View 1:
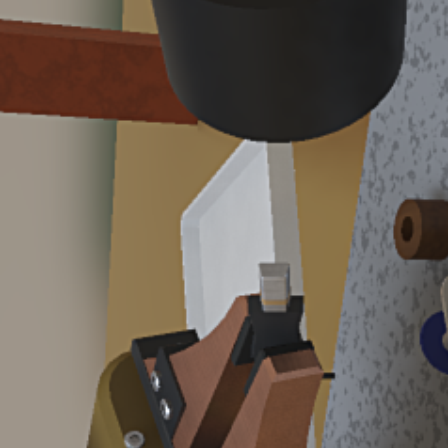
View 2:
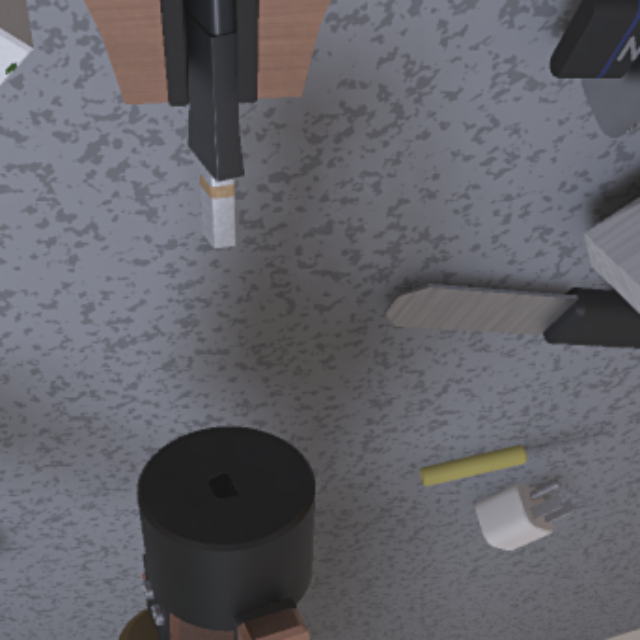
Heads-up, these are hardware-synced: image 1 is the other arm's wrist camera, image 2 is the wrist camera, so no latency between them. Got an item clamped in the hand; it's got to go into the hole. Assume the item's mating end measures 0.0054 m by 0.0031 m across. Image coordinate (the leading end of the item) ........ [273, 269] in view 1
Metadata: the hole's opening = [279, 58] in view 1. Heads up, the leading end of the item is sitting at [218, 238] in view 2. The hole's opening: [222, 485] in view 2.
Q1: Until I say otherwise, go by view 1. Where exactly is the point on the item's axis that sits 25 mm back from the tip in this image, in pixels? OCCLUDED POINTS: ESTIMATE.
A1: [277, 341]

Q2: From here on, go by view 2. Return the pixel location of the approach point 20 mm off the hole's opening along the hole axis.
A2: [217, 392]

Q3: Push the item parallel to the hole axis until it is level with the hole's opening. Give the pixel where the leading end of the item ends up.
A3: [231, 500]

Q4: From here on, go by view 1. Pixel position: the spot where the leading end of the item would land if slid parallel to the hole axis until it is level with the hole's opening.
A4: [248, 59]

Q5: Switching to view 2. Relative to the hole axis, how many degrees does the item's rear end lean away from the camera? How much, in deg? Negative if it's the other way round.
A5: -2

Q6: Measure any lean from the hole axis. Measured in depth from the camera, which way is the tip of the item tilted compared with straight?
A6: Away from the camera

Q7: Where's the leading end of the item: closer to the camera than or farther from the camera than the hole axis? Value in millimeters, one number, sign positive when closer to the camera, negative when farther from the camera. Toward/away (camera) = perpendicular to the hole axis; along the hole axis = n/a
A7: +4

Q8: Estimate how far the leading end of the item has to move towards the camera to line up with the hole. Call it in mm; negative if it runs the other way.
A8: -4

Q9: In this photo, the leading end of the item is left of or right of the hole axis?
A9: right

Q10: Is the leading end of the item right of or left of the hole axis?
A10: right
